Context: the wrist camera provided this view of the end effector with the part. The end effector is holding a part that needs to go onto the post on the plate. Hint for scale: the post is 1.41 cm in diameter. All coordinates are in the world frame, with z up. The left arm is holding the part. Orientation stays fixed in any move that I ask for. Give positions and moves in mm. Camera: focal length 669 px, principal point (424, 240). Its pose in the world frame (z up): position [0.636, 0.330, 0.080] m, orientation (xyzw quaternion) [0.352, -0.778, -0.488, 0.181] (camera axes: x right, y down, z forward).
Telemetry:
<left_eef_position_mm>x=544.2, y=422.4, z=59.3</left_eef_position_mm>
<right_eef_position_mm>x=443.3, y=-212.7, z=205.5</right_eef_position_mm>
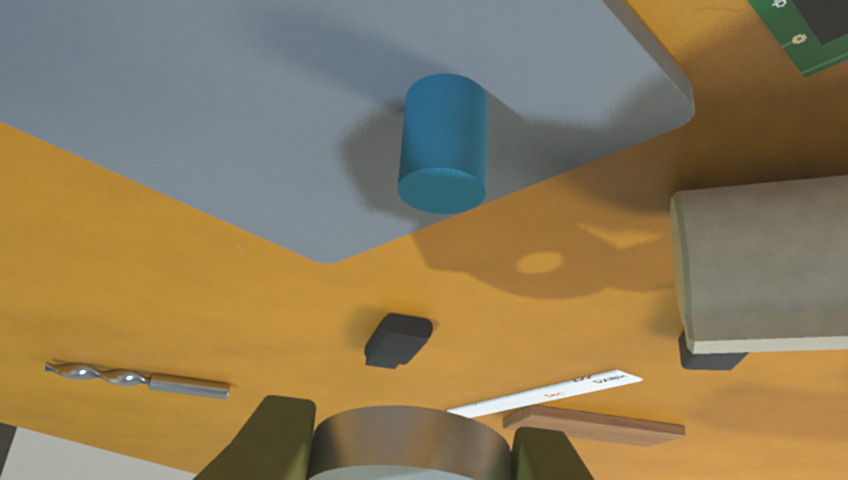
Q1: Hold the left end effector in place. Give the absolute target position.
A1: x=544.2, y=422.4, z=59.3
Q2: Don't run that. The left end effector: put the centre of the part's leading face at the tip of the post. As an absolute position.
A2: x=569.9, y=393.9, z=26.8
